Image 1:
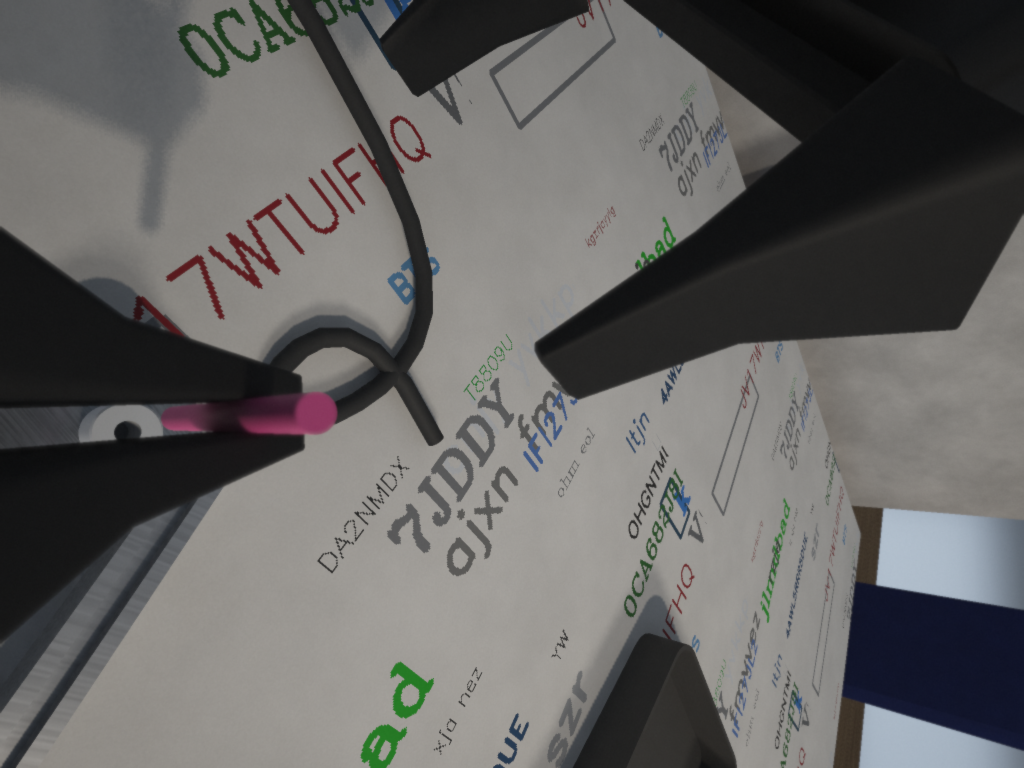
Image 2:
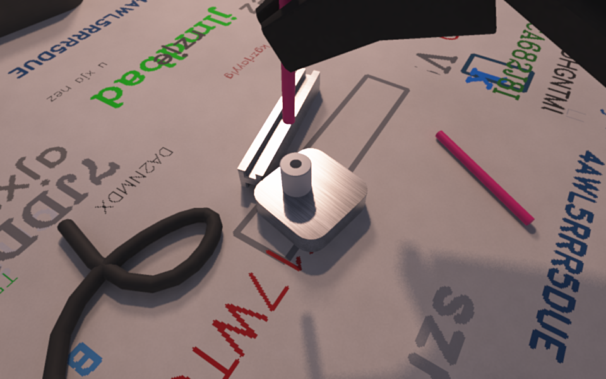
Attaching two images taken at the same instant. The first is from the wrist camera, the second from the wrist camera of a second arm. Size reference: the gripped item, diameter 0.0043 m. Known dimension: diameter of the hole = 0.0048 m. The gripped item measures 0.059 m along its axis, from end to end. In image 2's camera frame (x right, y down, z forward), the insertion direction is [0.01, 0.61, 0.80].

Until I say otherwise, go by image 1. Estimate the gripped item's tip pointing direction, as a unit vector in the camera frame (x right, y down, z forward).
[-0.70, 0.06, 0.71]
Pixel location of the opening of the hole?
[127, 432]
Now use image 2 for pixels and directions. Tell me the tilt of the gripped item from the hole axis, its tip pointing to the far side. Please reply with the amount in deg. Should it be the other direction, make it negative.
-0.7
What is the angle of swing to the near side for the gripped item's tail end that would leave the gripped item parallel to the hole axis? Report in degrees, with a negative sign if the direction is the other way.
0.7
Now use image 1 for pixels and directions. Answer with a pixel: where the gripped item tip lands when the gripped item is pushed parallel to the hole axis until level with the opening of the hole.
[140, 420]
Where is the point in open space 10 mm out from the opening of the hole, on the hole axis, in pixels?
[139, 432]
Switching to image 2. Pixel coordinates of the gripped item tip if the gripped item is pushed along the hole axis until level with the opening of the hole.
[291, 169]
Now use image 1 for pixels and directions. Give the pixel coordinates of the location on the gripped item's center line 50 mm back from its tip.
[282, 414]
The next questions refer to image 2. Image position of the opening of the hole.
[295, 163]
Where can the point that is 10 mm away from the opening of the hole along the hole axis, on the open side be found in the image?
[295, 146]
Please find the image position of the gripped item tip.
[288, 120]
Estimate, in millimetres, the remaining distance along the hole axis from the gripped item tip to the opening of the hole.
25.8 mm
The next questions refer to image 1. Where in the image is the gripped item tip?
[174, 418]
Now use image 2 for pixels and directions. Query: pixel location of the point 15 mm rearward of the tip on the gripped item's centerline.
[288, 84]
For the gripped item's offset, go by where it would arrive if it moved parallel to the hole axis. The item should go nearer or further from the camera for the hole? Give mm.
Further, 2.8 mm.
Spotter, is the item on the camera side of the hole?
Yes
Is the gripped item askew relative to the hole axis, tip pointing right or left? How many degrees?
Left, 2.0°
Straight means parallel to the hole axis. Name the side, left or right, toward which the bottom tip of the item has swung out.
left
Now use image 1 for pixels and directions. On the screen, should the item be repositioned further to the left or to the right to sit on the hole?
It should be repositioned further to the left.
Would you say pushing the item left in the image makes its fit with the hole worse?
No
